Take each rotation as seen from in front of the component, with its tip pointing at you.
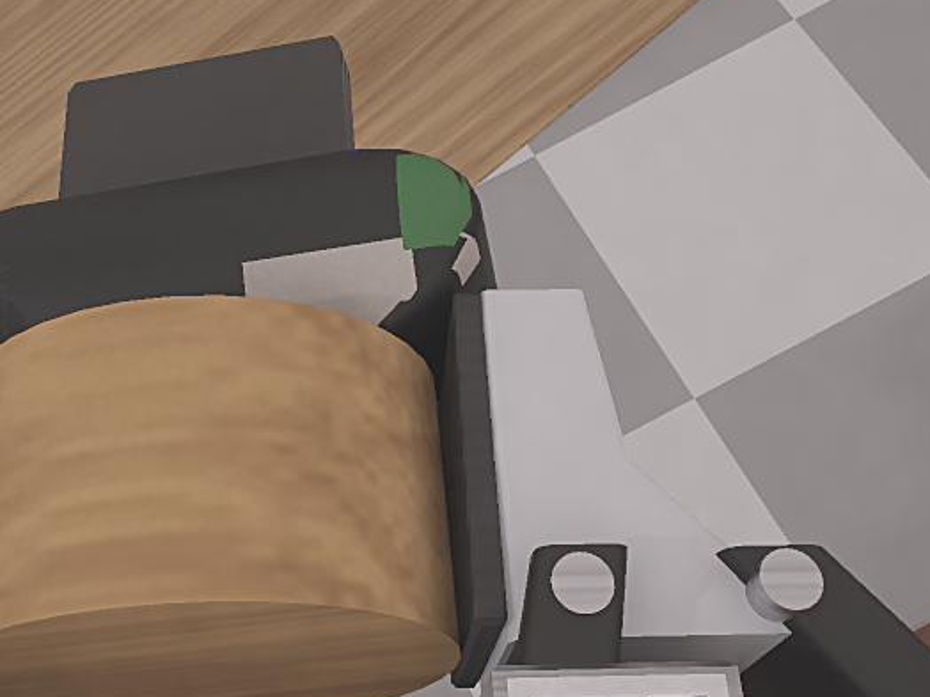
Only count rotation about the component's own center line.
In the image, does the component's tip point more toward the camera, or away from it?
away
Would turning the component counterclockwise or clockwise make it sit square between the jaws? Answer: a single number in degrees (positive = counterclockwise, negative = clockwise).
12
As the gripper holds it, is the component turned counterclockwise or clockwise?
clockwise
